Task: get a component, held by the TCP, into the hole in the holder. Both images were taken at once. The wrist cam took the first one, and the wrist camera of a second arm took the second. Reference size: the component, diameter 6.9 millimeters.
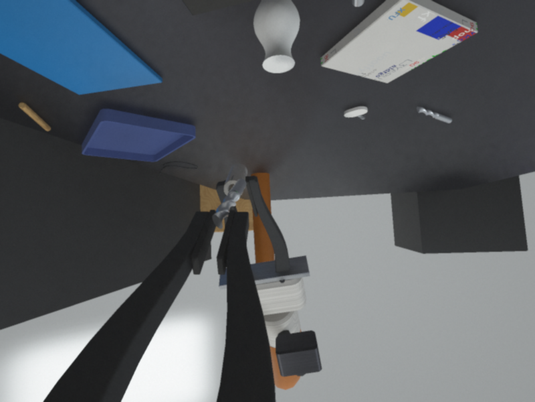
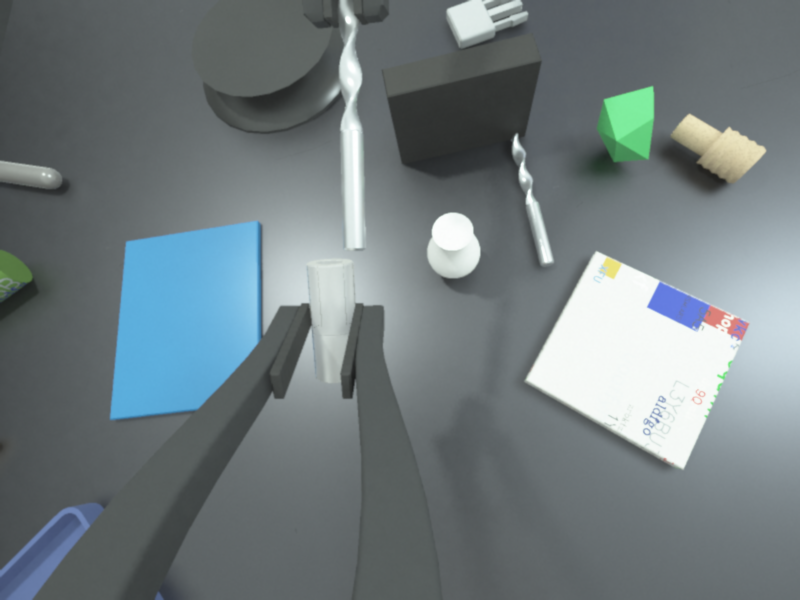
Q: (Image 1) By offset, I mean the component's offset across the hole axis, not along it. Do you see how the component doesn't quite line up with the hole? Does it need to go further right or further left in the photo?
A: It needs to go further left.

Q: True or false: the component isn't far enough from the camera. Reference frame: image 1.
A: True

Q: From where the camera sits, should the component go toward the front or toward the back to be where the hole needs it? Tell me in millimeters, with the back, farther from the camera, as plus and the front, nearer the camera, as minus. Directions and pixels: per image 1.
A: +7 mm

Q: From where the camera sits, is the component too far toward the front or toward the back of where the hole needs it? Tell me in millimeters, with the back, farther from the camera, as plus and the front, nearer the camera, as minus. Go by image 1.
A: -7 mm

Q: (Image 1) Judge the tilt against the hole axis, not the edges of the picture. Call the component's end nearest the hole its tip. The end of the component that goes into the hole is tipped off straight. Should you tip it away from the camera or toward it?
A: toward

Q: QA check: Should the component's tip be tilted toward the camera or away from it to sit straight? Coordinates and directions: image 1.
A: The tip should be tilted 10° toward the camera.

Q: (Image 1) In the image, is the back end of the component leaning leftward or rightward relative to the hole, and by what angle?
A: Leftward, 4°

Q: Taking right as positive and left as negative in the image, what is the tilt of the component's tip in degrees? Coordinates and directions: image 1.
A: 4°
